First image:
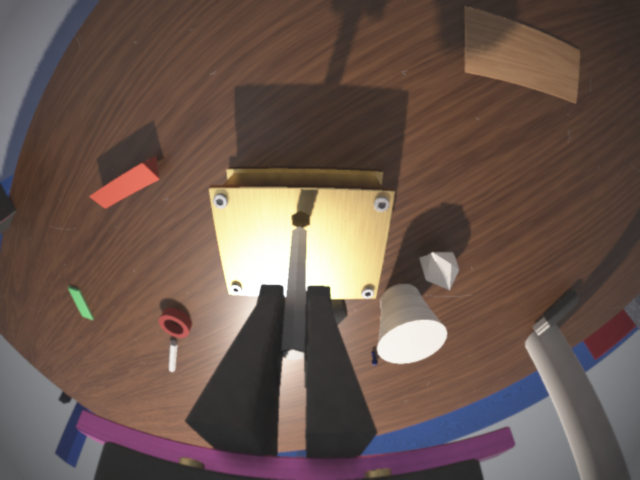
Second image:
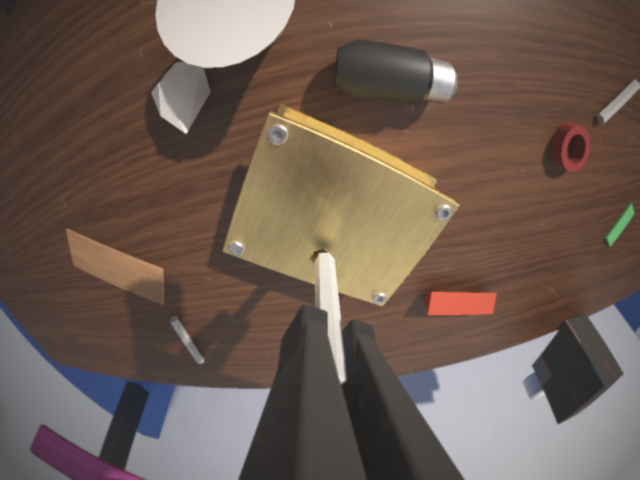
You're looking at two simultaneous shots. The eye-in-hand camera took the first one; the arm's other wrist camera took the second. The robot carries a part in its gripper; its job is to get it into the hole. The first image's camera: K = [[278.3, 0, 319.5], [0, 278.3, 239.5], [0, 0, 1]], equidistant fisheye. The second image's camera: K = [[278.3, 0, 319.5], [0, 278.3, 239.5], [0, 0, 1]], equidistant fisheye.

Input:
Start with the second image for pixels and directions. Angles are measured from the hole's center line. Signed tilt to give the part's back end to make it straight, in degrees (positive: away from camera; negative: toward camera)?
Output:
+6°

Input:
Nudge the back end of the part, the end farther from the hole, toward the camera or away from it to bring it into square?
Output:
Away from it

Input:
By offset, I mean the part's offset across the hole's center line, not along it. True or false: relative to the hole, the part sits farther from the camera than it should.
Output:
False

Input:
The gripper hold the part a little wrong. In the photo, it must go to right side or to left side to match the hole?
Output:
Left side
